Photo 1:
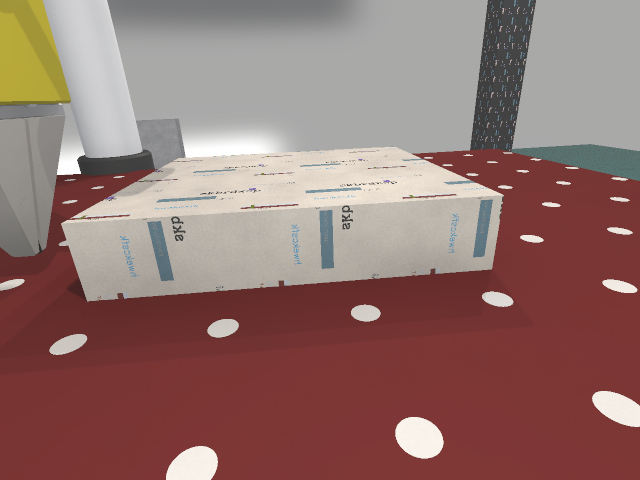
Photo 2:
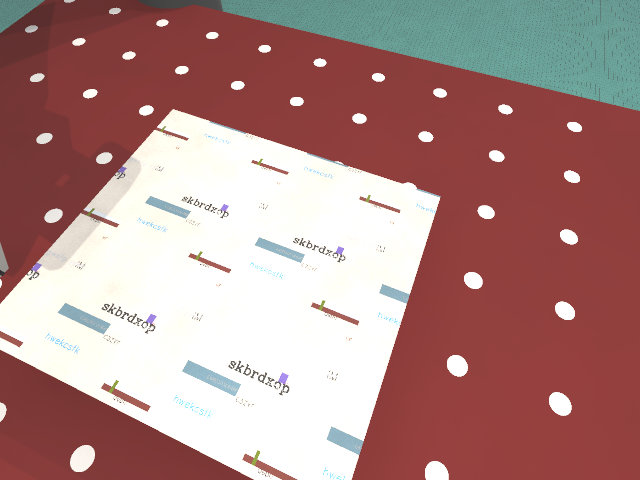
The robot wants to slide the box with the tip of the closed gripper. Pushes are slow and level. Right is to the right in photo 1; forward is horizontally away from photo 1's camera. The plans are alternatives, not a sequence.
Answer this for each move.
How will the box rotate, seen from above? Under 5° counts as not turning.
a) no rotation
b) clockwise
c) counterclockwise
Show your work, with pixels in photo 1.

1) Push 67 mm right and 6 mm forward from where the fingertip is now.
Center of mass: (291, 198)
Path: (29, 253) to (164, 244)
Looking along the push, its line passes 54 mm right of the center of mass.
Pushing on the right turns it counterclockwise.
Answer: c

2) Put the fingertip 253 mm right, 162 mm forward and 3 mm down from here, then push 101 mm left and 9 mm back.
Center of mass: (291, 198)
Path: (432, 174) to (323, 180)
Looking along the push, its line passes 85 mm right of the center of mass.
Pushing on the right turns it counterclockwise.
Answer: c

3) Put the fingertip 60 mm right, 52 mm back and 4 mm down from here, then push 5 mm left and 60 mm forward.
Center of mass: (291, 198)
Path: (85, 314) to (145, 249)
Looking along the push, its line passes 80 mm left of the center of mass.
Pushing on the left turns it clockwise.
Answer: b

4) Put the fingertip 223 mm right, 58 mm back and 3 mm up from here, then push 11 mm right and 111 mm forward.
Center of mass: (291, 198)
Path: (535, 291) to (453, 201)
Looking along the push, its line passes 105 mm right of the center of mass.
Pushing on the right turns it counterclockwise.
Answer: c

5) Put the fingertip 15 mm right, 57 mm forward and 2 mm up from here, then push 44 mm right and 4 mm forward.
Center of mass: (291, 198)
Path: (117, 214) to (185, 210)
Looking along the push, its line passes 2 mm left of the center of mass.
That leaves almost no lever to turn it.
Answer: a

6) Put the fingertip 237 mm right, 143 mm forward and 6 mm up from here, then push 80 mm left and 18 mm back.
Center of mass: (291, 198)
Path: (421, 170) to (330, 178)
Looking along the push, its line passes 52 mm right of the center of mass.
Pushing on the right turns it counterclockwise.
Answer: c
